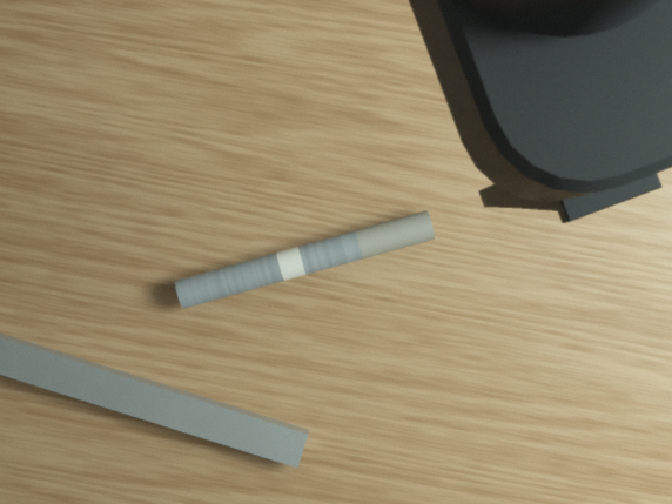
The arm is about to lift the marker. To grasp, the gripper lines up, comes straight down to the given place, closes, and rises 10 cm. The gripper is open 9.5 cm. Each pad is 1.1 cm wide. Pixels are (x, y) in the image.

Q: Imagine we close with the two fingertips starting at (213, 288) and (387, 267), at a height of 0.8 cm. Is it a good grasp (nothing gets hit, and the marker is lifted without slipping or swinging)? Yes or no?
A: No
